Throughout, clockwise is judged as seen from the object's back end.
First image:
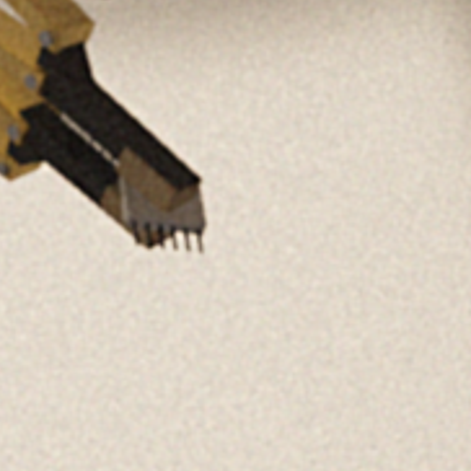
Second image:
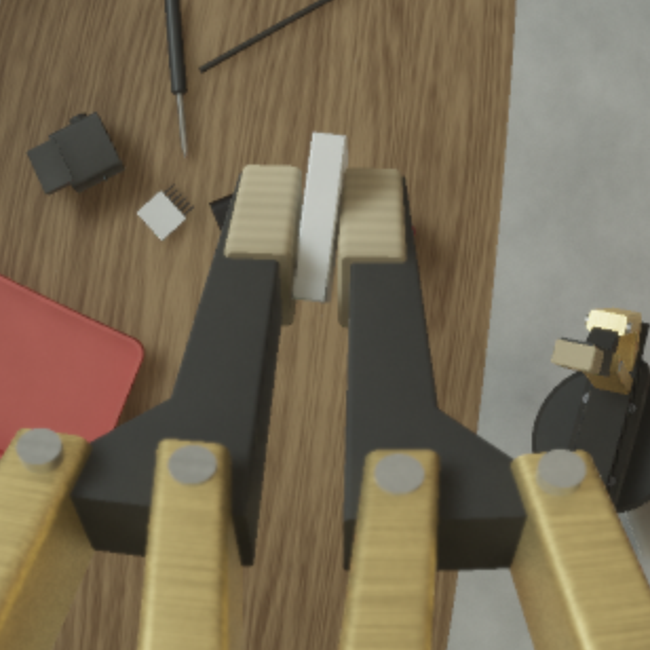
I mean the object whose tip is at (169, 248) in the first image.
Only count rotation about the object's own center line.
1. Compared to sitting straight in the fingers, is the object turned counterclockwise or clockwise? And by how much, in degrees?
clockwise, 6°
